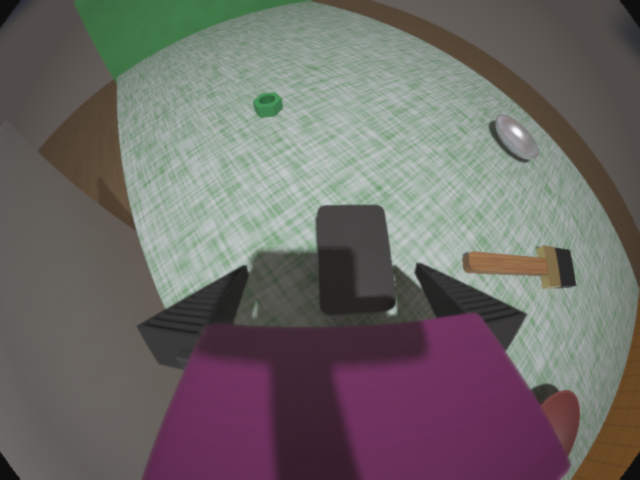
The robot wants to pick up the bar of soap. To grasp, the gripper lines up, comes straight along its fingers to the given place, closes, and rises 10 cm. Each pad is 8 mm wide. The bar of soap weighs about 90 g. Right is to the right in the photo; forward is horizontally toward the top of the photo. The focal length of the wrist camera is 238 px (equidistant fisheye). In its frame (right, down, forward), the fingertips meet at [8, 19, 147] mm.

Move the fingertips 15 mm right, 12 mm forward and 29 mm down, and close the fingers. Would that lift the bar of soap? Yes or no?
Yes
